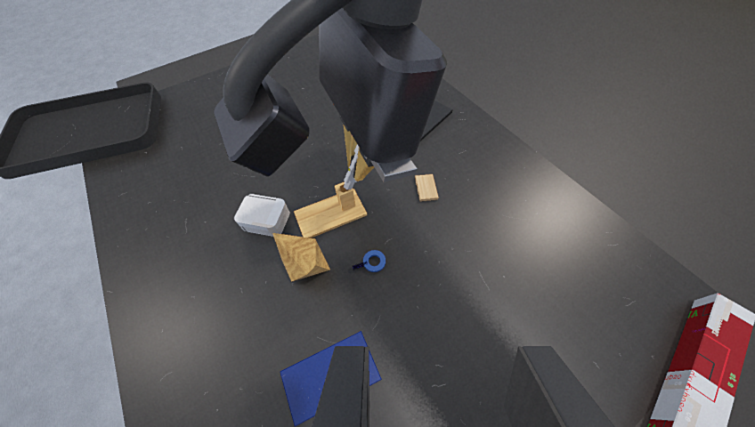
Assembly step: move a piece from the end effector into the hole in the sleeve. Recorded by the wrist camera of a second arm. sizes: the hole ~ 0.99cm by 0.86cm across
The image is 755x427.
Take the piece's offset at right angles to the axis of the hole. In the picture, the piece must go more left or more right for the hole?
More left
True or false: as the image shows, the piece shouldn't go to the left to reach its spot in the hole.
False
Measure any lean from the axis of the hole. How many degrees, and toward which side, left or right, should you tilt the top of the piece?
23 degrees, left
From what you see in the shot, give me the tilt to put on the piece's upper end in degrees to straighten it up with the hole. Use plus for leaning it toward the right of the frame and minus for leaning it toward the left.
-23°
